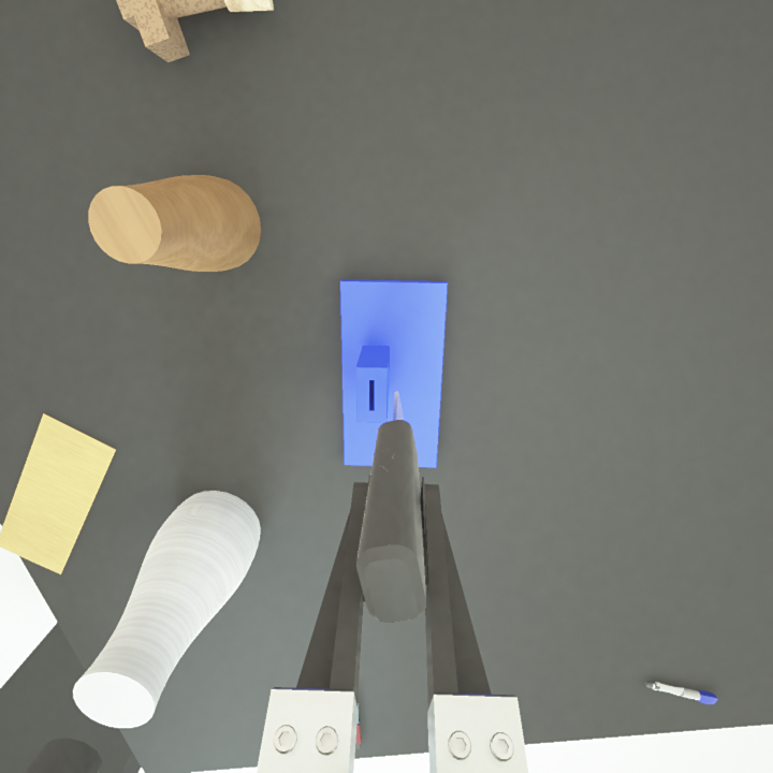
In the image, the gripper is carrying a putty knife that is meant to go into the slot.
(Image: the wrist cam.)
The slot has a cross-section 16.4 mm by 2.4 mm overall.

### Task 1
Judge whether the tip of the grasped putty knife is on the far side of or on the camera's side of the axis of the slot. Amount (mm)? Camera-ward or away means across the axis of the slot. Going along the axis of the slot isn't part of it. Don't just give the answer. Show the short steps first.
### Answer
Tip at (399, 401), slot at (371, 395)
Gap along the axis ≈ 2.4 mm
Pushed straight in, it lands at (399, 399)
Its miss has a component of 1.2 px away from the camera
Scale that way ≈ 1.86 px/mm
Offset = 1.2 / 1.86 = 0.6 mm
Answer: 0.6 mm to the far side
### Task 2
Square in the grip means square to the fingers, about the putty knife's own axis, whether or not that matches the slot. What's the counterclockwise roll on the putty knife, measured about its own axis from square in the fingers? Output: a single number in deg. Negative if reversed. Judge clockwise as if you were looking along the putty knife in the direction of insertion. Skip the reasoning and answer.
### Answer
12
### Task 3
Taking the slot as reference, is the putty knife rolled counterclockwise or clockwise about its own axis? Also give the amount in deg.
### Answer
12 degrees counterclockwise
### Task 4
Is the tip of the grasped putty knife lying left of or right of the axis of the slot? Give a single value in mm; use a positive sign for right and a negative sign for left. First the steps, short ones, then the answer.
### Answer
Tip at (399, 401), slot at (371, 395)
Gap along the axis ≈ 2.4 mm
Pushed straight in, it lands at (399, 399)
Its miss has a component of 28.2 px right
Scale that way ≈ 2.01 px/mm
Offset = 28.2 / 2.01 = 14.0 mm
Answer: 14.0
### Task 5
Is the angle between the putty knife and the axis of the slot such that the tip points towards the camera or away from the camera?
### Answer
away
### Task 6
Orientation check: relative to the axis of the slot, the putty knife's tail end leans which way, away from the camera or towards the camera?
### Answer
towards
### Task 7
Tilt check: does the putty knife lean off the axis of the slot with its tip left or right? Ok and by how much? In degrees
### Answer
1 degree right
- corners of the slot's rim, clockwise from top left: (369, 380), (374, 380), (374, 410), (369, 410)
